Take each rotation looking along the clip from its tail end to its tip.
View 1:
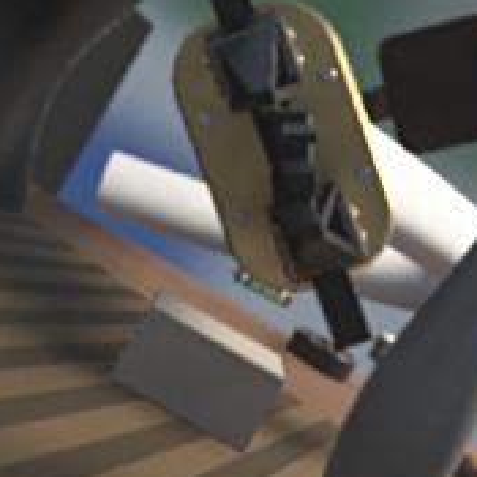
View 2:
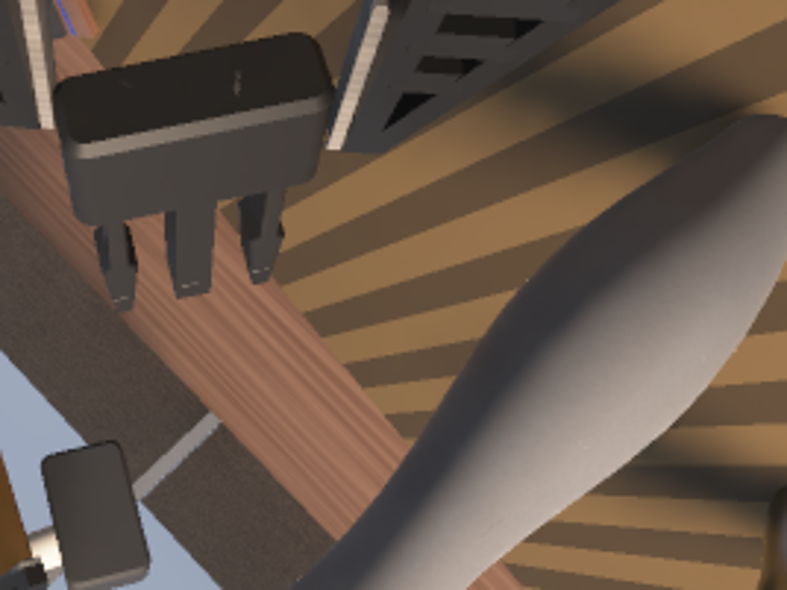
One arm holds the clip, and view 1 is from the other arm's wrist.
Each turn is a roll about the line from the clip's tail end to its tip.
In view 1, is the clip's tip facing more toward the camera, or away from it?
Toward

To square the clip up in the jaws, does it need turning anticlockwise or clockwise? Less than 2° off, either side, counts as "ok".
Clockwise

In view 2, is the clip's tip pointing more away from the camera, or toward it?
Away

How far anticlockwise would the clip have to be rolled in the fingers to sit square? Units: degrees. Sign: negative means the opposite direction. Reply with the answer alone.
-17
